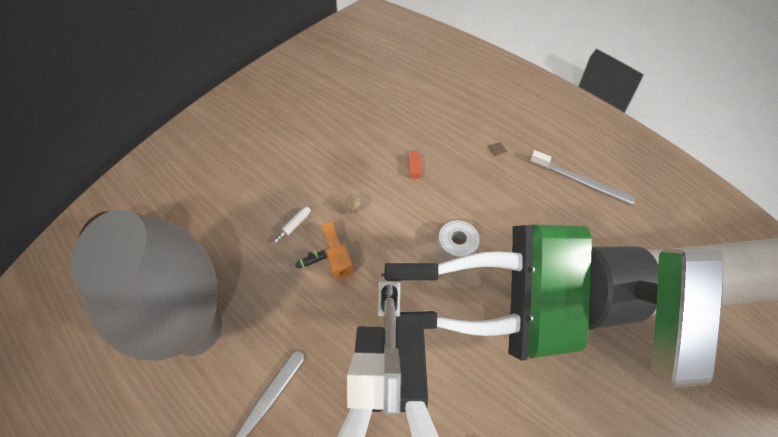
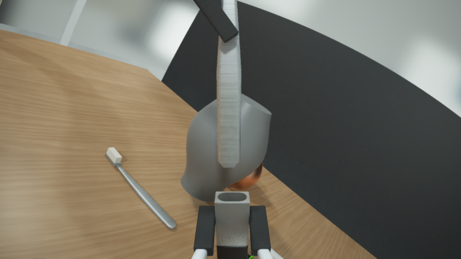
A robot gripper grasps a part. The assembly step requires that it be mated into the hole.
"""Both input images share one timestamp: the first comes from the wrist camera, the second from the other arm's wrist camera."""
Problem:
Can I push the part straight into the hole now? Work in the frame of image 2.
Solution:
Yes. It's lined up and straight, so push it straight in.

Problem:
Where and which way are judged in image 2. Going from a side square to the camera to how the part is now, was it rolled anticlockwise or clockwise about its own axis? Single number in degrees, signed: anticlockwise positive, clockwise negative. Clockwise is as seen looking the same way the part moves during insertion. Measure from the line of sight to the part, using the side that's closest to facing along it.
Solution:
-1
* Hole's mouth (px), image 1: [389, 299]
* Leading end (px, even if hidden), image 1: [389, 308]
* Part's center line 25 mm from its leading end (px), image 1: [389, 316]
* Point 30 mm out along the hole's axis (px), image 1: [389, 307]
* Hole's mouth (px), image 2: [232, 196]
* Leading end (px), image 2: [229, 166]
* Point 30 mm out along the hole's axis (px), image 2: [232, 152]
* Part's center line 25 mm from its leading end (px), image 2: [229, 125]
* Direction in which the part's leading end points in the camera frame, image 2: [0.00, 0.96, 0.29]
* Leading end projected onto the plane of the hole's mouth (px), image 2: [229, 196]
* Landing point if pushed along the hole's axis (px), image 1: [389, 302]
